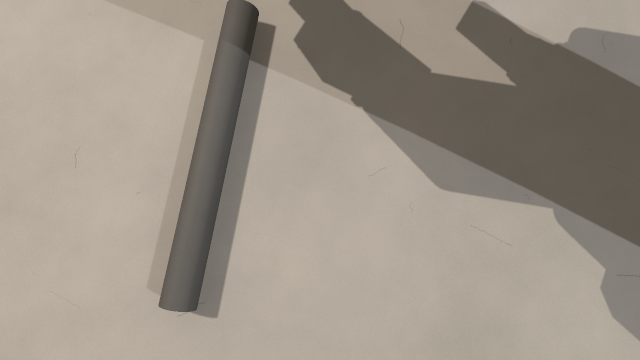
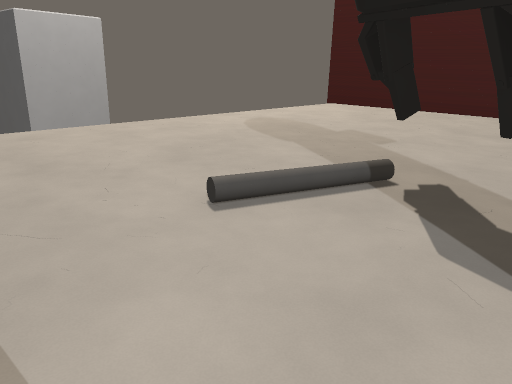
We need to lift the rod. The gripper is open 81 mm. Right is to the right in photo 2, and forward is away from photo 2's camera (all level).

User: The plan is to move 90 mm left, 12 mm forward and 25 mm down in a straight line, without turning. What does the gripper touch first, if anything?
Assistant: Nothing
